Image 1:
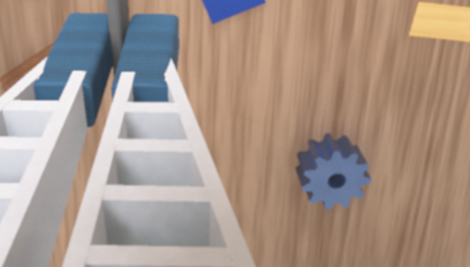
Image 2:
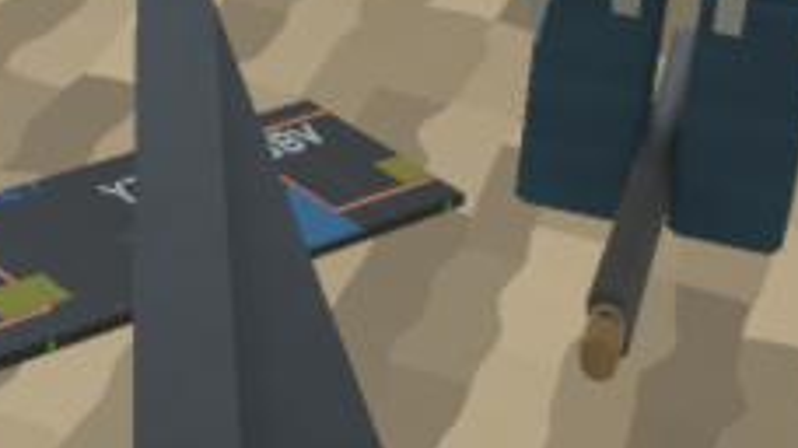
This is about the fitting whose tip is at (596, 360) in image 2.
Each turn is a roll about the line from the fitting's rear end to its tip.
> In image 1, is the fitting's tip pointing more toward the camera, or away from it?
Away

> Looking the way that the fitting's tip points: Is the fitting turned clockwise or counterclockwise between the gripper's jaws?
Clockwise

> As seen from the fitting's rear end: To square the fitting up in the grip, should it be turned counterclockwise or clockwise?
Counterclockwise

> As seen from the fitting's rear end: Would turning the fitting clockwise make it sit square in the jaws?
No

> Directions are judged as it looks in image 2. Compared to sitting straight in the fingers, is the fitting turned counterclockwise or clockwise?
Counterclockwise
